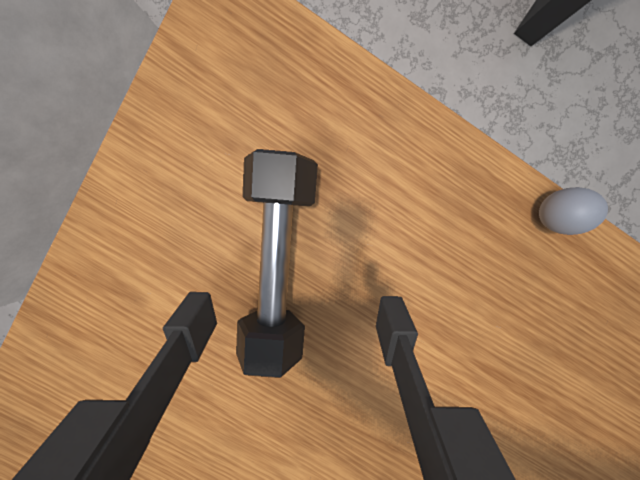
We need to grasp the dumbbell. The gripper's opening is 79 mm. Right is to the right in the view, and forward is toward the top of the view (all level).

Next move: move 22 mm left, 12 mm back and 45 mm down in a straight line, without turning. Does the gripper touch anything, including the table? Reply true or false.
false
